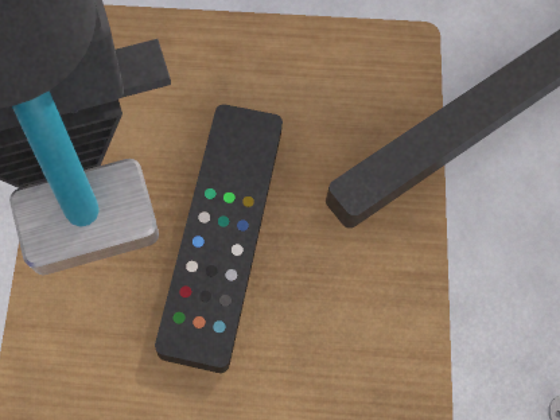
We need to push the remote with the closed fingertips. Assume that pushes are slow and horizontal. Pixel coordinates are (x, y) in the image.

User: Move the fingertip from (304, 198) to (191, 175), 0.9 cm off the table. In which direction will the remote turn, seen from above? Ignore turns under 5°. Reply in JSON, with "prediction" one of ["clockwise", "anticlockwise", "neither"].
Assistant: {"prediction": "anticlockwise"}
